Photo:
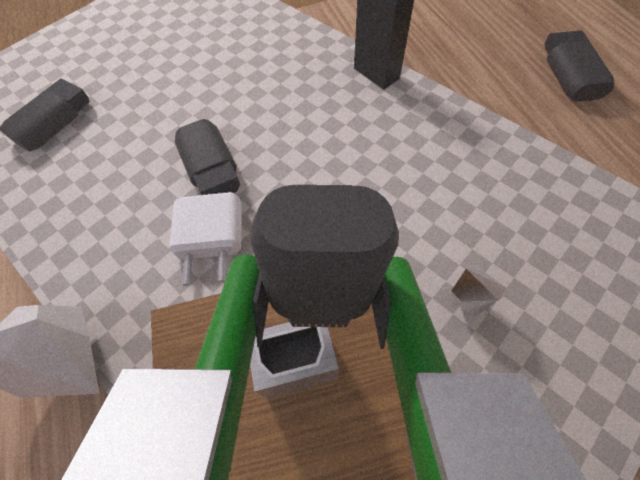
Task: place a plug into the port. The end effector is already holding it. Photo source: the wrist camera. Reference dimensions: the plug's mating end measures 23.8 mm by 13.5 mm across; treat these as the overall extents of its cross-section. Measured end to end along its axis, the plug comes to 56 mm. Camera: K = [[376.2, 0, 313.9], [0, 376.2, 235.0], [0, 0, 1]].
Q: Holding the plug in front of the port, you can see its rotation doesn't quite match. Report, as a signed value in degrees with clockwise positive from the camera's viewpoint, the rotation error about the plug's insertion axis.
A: +14 degrees
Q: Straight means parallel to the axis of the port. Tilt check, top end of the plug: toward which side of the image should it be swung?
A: Left
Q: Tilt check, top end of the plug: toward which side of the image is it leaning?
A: Right
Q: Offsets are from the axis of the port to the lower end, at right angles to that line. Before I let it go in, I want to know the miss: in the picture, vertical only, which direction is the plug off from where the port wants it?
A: Up
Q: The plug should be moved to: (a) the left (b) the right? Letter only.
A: a
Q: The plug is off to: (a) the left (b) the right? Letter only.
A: b
